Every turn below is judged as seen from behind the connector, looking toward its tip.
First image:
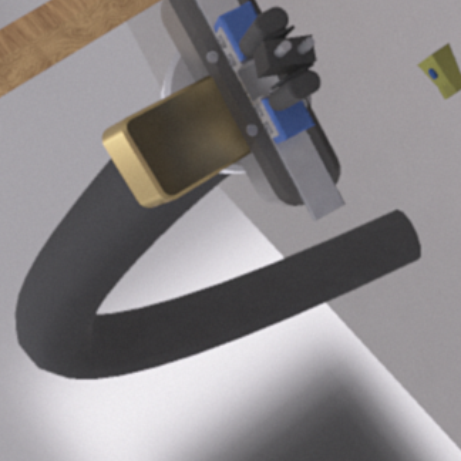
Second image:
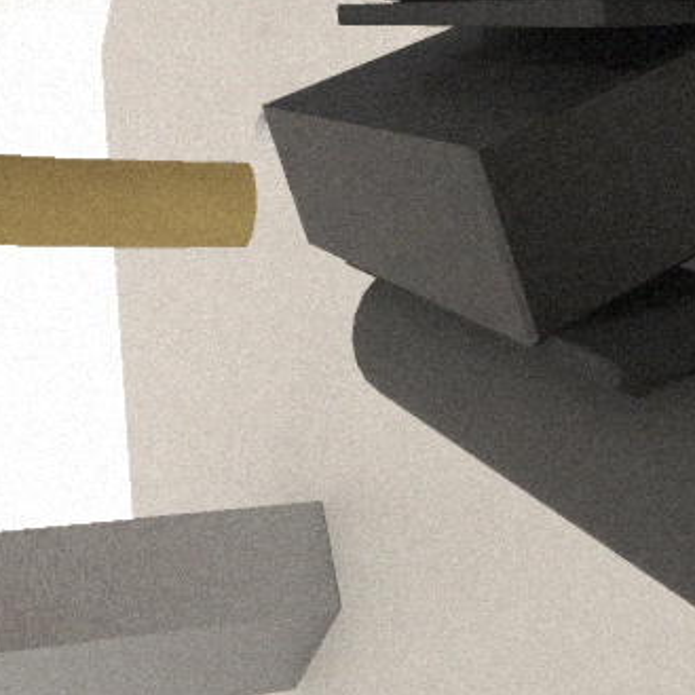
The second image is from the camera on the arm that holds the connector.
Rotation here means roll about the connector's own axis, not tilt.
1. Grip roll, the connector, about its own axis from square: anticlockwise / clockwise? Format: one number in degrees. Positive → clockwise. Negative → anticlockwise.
-18
